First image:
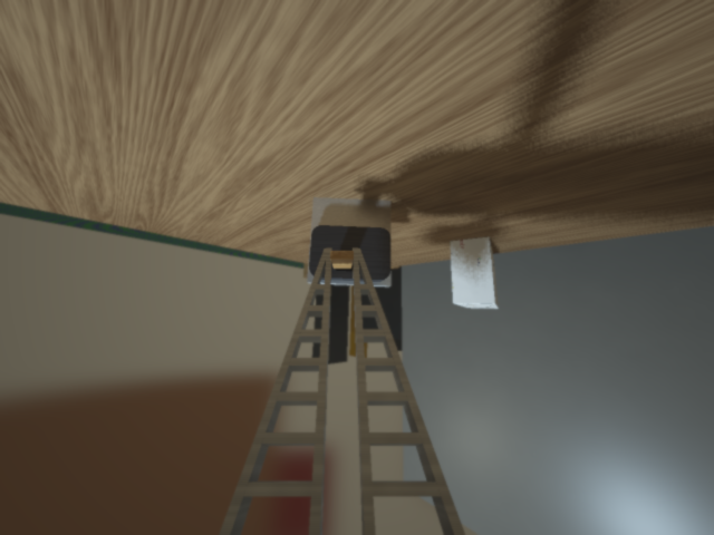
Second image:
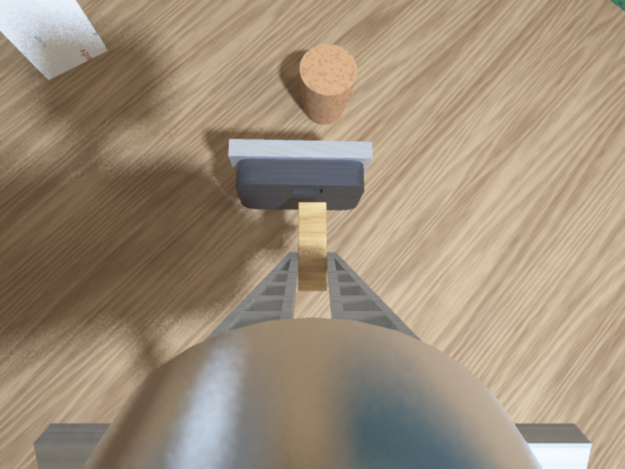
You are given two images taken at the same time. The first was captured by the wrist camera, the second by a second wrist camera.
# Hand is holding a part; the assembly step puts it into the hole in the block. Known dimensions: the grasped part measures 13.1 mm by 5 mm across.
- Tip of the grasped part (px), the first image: (342, 264)
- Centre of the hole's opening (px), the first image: (345, 266)
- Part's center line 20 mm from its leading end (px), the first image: (342, 260)
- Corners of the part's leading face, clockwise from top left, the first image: (333, 261), (351, 261), (351, 268), (333, 268)
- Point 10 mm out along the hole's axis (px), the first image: (345, 264)
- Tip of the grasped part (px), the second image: (312, 204)
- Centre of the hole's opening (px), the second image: (307, 191)
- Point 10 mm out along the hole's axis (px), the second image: (307, 211)
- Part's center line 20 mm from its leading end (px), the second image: (312, 244)
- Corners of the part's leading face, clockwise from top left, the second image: (298, 202), (326, 202), (325, 206), (298, 206)
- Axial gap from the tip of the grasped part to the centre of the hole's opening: 6.5 mm
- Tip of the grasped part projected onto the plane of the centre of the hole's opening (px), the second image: (312, 191)
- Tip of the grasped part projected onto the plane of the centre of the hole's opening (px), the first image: (342, 266)

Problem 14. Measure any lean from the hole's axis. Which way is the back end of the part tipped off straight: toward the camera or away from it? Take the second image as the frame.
The back end is tipped toward the camera.

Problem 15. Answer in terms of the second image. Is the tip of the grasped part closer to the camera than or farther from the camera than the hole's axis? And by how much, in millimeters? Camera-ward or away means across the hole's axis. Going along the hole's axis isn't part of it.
0.2 mm farther

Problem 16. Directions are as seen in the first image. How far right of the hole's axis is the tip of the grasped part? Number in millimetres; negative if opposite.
-2.4

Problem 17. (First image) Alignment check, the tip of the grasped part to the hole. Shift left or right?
Right
